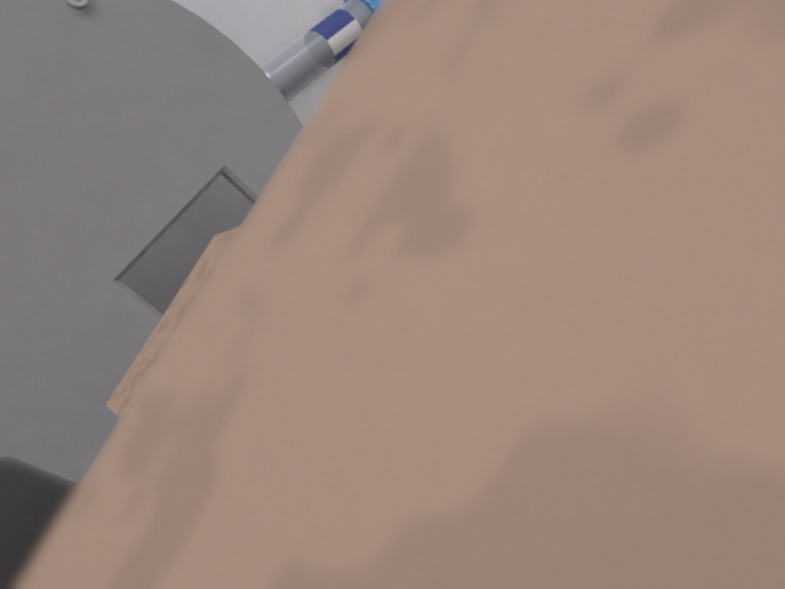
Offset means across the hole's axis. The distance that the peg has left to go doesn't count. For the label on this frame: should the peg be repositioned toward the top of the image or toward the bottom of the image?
Top
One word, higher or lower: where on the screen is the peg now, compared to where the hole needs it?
lower
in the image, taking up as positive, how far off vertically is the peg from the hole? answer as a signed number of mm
-17.7 mm
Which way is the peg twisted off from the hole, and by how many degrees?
Counterclockwise, 9°
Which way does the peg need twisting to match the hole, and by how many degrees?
Clockwise, 9°
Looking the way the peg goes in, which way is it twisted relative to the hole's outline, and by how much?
Counterclockwise, 9°
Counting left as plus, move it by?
-6.9 mm
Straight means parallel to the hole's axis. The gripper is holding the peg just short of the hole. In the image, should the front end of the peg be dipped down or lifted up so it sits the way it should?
up
